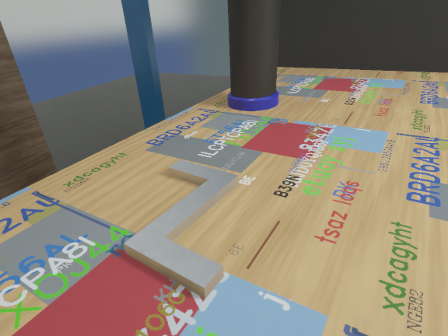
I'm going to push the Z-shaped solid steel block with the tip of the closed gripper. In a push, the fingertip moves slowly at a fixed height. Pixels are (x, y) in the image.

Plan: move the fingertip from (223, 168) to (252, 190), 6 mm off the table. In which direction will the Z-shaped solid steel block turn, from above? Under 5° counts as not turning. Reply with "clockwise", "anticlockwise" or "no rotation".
clockwise

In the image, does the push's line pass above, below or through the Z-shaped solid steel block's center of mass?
Above it

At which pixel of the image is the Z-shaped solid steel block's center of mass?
(189, 209)

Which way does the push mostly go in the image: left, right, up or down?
right
